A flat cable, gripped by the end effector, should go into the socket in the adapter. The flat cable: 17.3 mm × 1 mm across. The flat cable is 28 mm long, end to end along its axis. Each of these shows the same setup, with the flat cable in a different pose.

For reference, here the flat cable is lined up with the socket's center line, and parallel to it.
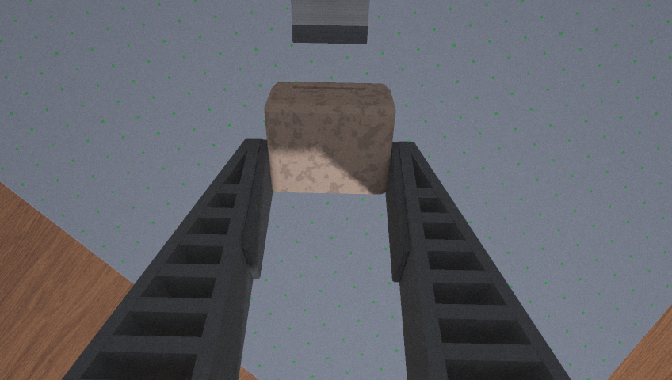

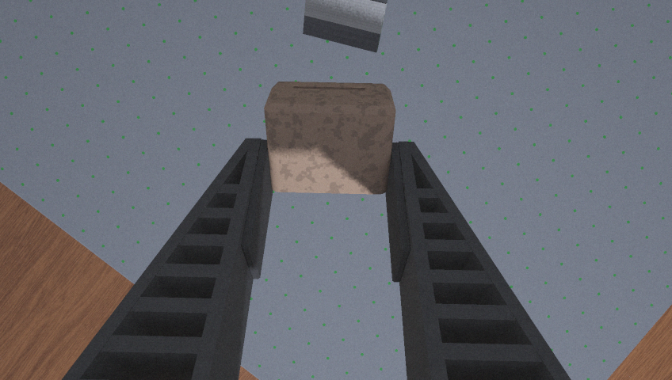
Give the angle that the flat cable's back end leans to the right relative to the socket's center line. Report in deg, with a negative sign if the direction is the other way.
7
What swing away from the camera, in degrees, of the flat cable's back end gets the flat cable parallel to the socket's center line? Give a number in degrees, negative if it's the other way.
4
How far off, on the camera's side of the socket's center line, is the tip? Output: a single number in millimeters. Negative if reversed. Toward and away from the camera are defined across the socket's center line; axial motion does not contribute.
4.9
